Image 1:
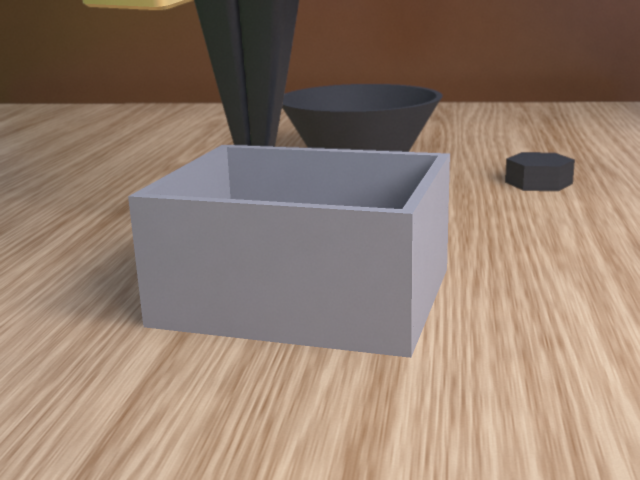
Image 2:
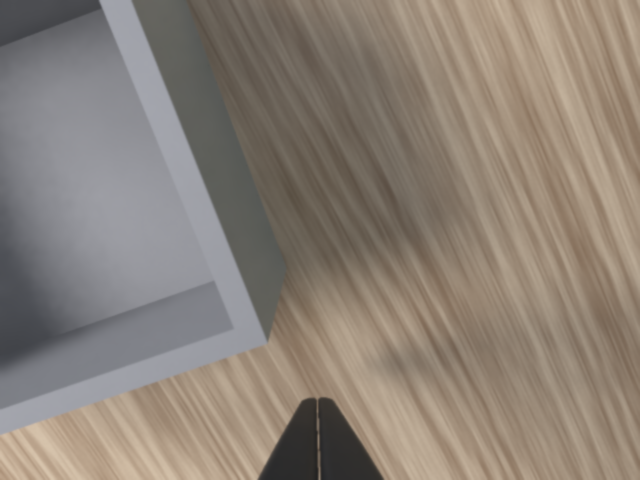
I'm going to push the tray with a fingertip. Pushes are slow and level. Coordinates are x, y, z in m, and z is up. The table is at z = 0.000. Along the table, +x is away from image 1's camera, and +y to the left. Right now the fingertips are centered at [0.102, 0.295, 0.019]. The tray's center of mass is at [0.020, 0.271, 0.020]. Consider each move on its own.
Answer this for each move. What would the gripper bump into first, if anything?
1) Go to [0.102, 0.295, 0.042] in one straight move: Nothing
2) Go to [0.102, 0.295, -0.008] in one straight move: The table
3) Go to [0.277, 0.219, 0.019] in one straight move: The bowl
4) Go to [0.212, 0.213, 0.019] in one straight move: The bowl
